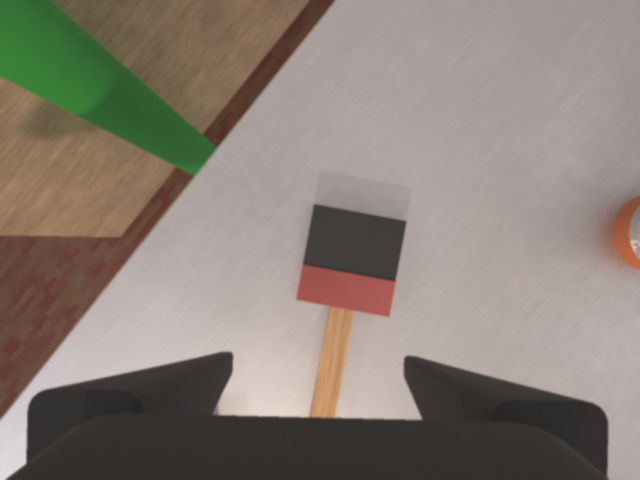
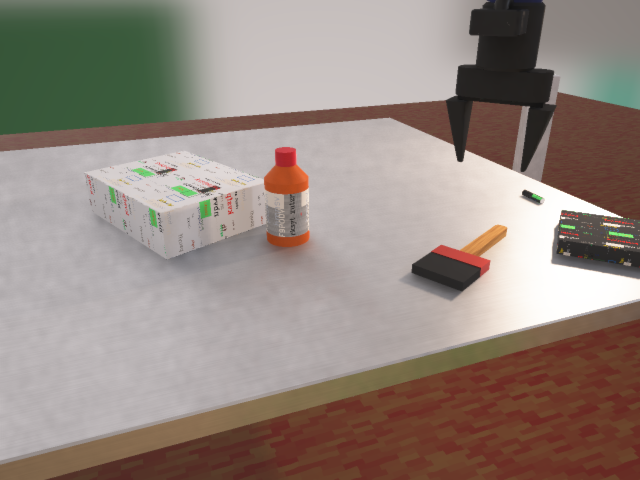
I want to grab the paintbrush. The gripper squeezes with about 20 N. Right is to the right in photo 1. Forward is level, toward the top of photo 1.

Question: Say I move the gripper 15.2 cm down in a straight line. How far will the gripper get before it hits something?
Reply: About 11.8 cm
